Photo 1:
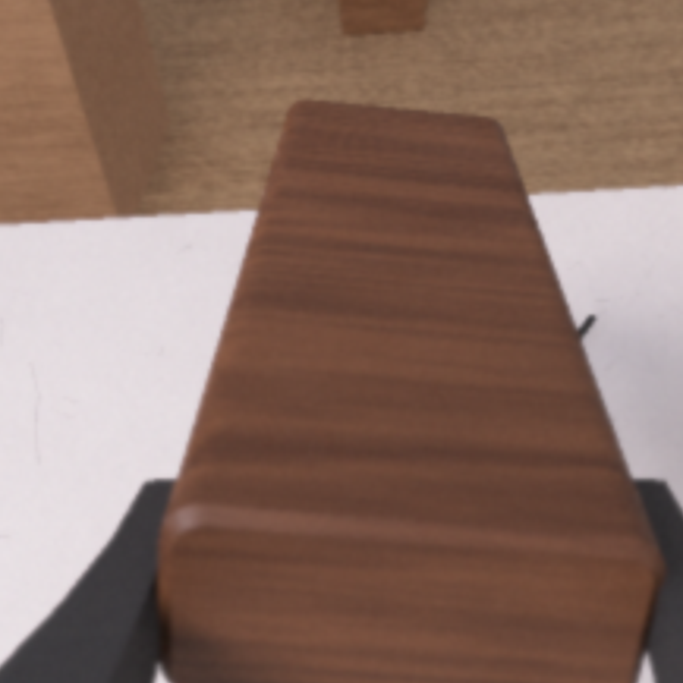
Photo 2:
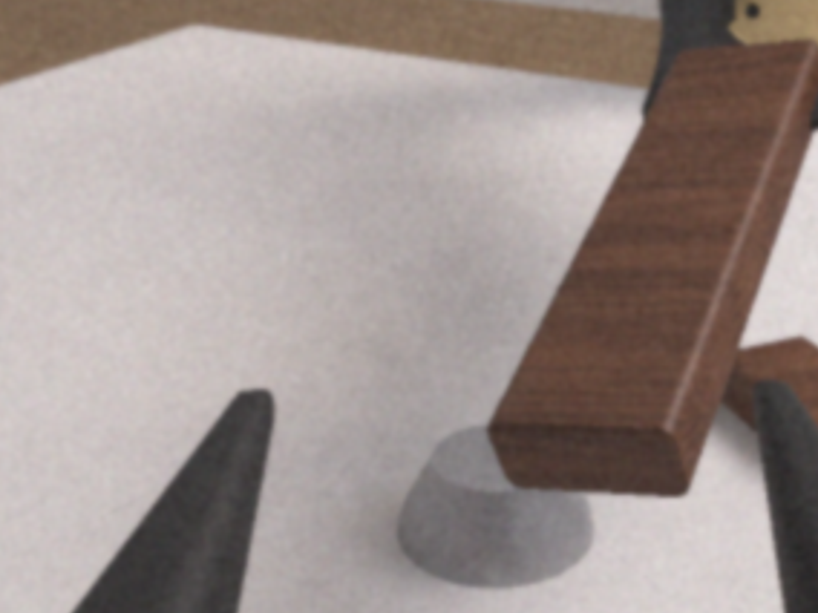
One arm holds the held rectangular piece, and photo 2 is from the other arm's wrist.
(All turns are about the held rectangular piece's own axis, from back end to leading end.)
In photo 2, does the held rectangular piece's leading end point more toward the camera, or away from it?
toward

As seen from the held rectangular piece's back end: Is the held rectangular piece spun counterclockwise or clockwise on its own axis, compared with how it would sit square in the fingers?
clockwise
